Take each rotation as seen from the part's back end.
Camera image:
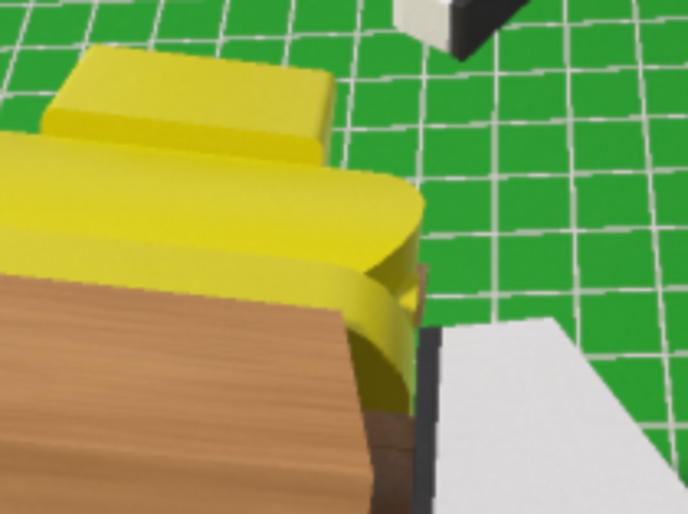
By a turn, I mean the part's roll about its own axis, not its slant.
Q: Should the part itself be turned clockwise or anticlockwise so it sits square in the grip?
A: Anticlockwise
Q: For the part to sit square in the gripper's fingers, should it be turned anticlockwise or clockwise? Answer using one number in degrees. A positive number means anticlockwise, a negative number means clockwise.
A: +13
